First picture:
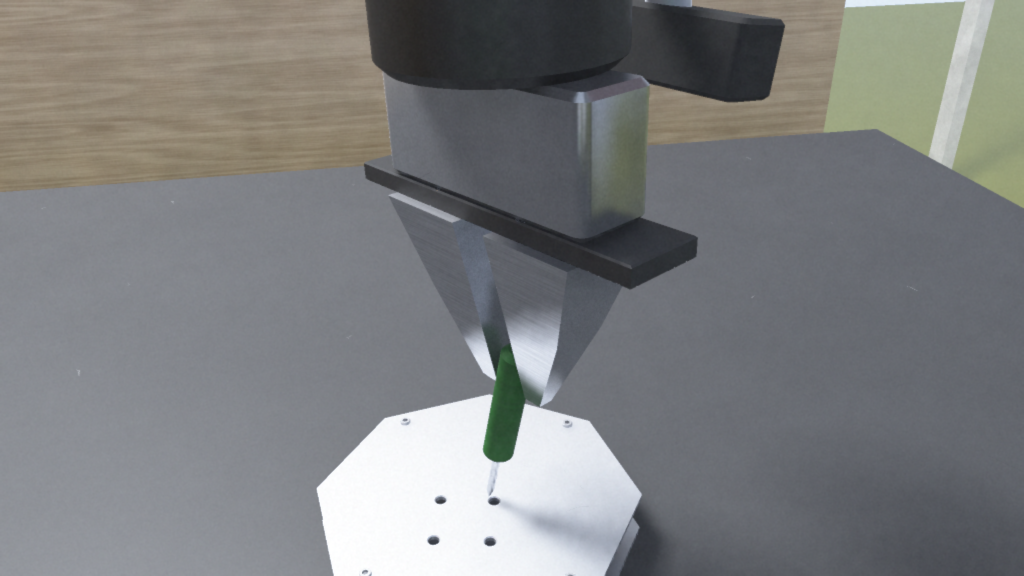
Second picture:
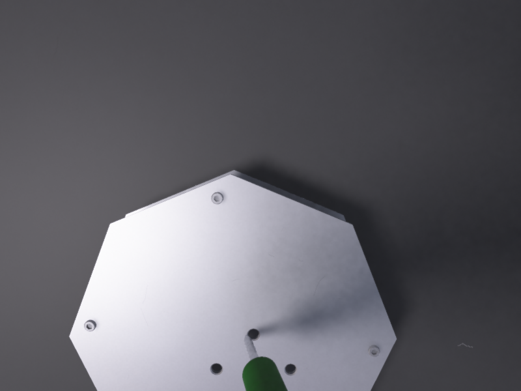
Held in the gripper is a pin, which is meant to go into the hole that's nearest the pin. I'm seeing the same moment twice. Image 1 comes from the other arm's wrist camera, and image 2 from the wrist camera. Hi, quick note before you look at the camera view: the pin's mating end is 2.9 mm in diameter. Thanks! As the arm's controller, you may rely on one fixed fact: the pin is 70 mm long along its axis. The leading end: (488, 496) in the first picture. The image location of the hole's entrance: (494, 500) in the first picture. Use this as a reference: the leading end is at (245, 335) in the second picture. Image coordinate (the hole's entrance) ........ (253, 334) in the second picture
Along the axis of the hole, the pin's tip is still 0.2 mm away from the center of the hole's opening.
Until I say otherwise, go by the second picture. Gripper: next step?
Swing the pin's rear end 12.5 degrees left and 2.5 degrees to the far side, pivoting on its leading end. Shift the pin 3 mm right. Then slide it straight in.
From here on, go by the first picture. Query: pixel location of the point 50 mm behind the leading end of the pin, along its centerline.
(509, 395)
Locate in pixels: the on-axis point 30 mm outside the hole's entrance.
(491, 432)
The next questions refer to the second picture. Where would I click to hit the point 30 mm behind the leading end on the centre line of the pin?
(264, 384)
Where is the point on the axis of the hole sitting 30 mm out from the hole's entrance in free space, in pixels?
(250, 388)
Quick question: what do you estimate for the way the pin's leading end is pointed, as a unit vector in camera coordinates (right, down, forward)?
[-0.21, -0.13, 0.97]
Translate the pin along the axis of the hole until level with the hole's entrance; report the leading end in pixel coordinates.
(245, 334)
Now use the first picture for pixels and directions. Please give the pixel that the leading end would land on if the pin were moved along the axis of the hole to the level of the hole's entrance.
(488, 496)
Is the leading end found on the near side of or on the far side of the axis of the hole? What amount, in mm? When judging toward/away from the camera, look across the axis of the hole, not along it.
Far side, 2 mm
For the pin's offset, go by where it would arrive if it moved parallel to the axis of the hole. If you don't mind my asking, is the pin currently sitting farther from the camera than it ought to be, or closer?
farther
